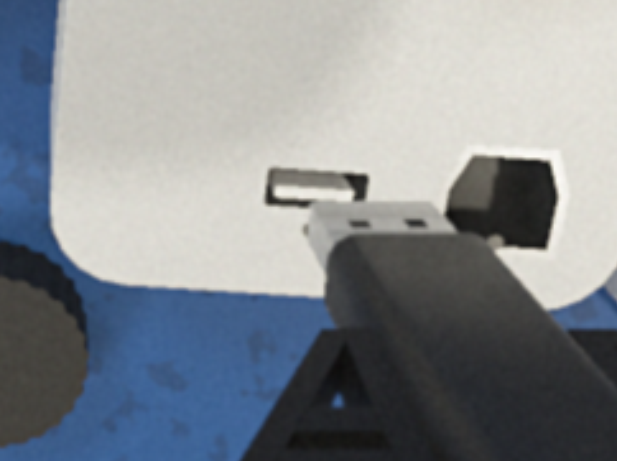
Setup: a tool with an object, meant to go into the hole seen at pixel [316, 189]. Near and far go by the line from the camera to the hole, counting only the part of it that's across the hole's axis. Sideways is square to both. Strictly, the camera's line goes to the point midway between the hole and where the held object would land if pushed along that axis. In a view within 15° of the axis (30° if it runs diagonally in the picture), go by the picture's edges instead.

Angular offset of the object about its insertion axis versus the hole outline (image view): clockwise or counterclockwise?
counterclockwise
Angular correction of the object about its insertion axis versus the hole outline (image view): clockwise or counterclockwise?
clockwise
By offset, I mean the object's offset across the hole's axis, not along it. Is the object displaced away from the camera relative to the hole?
No
